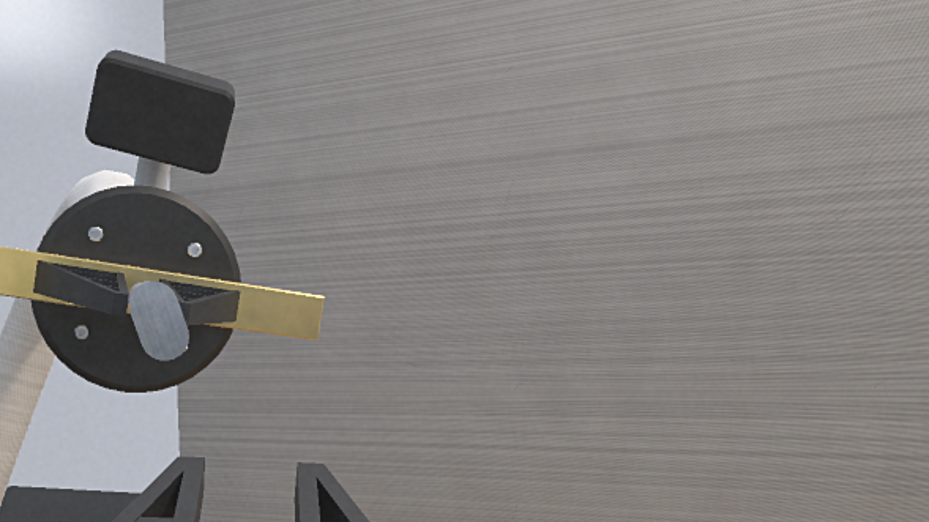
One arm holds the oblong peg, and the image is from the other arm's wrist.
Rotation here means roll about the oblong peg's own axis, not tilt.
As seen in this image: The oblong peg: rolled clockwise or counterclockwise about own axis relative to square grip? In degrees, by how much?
27° counterclockwise
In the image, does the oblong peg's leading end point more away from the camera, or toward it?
Toward
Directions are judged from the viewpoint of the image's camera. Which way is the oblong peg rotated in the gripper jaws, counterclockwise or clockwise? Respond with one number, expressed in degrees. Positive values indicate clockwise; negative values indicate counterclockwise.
-27
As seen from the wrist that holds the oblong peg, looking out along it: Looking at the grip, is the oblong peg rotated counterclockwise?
No
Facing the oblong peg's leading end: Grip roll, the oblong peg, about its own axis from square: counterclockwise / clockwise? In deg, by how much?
27° counterclockwise
